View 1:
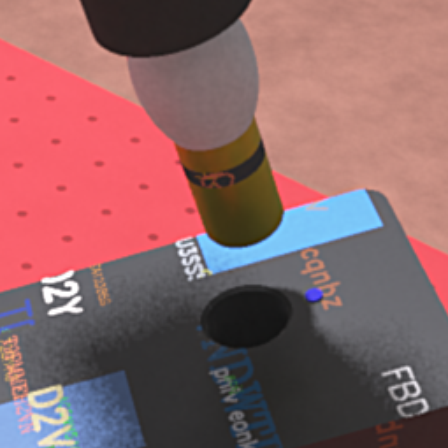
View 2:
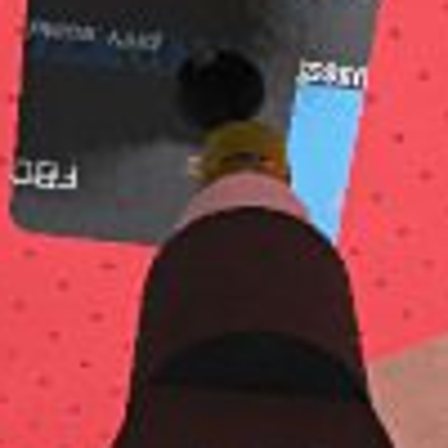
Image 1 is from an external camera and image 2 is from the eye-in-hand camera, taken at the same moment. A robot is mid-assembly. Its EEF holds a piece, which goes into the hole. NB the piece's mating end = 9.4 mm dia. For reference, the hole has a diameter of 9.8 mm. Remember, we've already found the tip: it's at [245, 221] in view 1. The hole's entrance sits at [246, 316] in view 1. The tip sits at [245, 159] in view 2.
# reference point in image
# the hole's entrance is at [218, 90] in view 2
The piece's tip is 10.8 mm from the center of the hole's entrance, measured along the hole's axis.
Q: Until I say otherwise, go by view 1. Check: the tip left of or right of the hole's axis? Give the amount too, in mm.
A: 2.2 mm right

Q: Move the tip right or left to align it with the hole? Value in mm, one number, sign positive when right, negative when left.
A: -2.2

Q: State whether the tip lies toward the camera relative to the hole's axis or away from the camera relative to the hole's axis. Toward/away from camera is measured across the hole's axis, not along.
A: Away

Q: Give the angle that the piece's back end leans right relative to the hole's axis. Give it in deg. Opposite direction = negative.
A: -5

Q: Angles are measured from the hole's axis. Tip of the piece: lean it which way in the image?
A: Left
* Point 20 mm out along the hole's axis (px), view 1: [216, 184]
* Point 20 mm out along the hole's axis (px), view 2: [212, 174]
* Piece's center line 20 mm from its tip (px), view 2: [246, 243]
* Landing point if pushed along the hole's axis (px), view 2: [246, 115]
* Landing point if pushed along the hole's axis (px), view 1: [260, 290]

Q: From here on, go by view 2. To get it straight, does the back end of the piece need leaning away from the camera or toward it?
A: Away from the camera

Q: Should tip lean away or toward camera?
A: toward

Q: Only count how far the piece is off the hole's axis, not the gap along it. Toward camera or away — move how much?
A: 2.9 mm toward the camera.

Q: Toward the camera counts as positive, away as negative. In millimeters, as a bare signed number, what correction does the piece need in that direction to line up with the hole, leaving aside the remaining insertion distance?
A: 2.9
